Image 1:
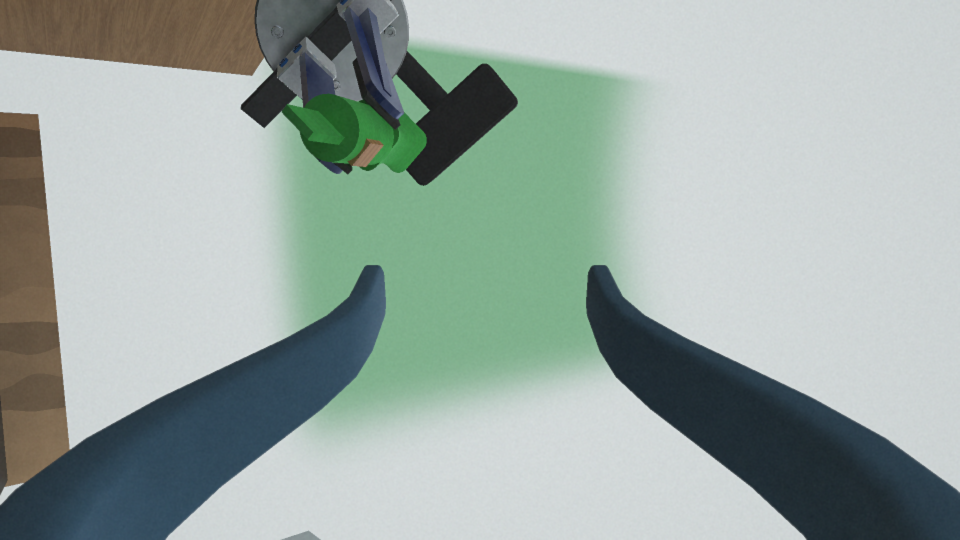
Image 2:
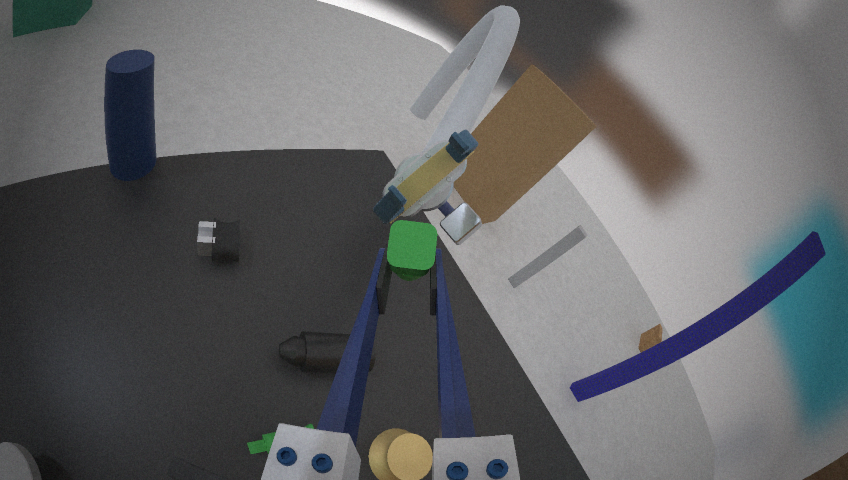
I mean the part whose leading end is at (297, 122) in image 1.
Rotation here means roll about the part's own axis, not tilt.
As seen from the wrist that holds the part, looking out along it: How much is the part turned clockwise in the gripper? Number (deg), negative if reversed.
+6
